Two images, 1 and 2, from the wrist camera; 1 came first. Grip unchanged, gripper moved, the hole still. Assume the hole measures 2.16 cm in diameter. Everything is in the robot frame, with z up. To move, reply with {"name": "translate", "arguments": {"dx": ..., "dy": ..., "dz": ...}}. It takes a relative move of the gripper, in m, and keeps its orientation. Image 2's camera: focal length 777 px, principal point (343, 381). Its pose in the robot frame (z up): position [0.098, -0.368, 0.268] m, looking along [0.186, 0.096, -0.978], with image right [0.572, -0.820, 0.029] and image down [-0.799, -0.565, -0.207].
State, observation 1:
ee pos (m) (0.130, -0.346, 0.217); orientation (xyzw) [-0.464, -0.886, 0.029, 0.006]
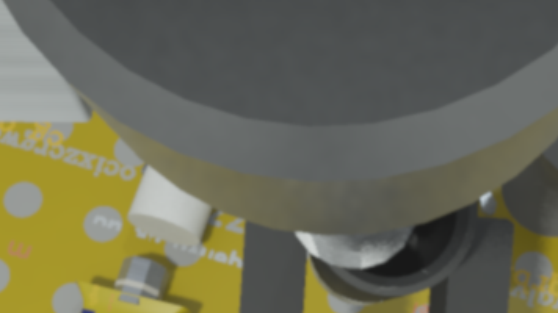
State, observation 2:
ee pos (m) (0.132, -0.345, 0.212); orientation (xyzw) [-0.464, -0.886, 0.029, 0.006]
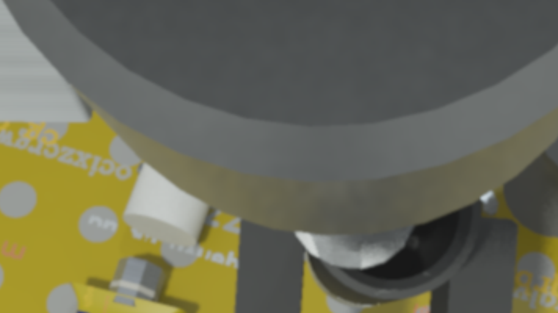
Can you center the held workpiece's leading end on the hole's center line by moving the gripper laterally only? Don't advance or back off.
{"name": "translate", "arguments": {"dx": 0.003, "dy": -0.005, "dz": 0.000}}
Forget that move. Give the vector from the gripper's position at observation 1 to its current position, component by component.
(0.002, 0.001, -0.005)
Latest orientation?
[-0.464, -0.886, 0.029, 0.006]
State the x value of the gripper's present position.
0.132 m
